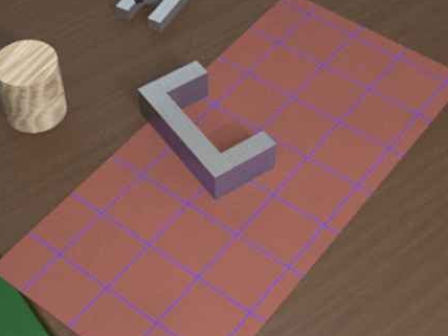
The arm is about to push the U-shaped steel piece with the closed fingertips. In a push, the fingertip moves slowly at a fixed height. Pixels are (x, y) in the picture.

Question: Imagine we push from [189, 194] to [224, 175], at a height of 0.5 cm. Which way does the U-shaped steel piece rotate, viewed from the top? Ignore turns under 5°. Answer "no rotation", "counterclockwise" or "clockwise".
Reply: counterclockwise
